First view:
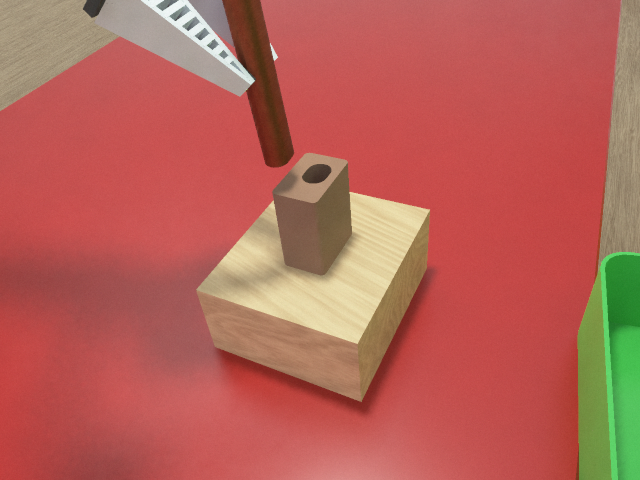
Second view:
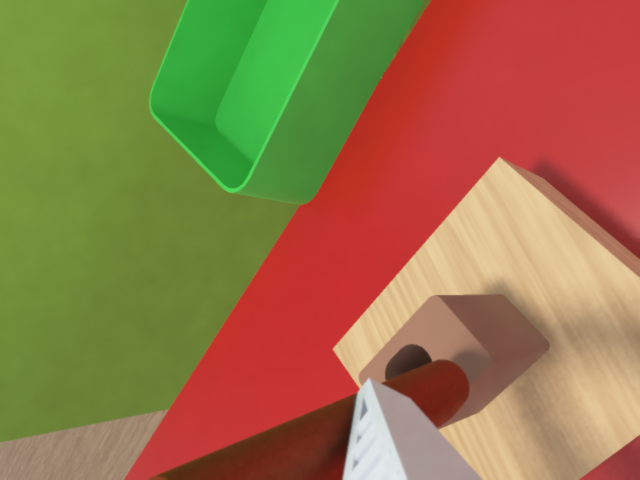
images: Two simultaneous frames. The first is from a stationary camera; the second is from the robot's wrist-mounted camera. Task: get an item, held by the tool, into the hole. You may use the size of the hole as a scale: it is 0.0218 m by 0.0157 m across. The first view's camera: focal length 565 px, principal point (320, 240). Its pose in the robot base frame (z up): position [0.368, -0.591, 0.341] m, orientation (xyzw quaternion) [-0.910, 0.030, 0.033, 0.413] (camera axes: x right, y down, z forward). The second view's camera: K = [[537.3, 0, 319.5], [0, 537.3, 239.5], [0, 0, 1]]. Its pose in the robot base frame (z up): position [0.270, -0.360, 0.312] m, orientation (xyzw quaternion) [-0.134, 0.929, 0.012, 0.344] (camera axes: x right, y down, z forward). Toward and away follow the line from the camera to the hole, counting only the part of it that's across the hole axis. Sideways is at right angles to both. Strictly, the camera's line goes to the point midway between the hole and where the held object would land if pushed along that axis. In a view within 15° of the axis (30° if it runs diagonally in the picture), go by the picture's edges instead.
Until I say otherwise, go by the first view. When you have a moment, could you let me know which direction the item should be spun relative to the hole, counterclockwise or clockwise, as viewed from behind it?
Clockwise
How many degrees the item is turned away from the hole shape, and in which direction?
6° counterclockwise
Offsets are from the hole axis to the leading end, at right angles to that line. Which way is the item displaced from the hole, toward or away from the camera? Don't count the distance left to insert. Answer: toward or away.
toward
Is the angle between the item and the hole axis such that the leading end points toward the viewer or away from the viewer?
toward
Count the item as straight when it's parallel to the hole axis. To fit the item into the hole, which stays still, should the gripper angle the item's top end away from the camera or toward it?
Angle the top end 3 degrees toward the camera.
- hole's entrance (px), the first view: (316, 173)
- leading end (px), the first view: (280, 158)
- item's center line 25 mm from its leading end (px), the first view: (271, 121)
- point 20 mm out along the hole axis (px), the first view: (314, 145)
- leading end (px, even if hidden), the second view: (441, 390)
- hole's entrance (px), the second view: (408, 371)
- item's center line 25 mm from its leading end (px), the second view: (403, 410)
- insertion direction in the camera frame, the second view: [0.64, 0.07, 0.76]
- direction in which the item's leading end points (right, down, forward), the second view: [0.59, 0.01, 0.80]
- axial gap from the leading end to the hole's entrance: 16 mm
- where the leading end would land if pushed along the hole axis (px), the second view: (463, 383)
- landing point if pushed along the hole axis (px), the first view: (283, 181)
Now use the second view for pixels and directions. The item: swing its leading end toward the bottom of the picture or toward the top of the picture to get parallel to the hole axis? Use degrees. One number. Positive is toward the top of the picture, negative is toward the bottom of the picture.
-5
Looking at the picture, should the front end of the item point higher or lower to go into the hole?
lower
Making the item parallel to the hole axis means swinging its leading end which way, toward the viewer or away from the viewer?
toward
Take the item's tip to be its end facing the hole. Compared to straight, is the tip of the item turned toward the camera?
No
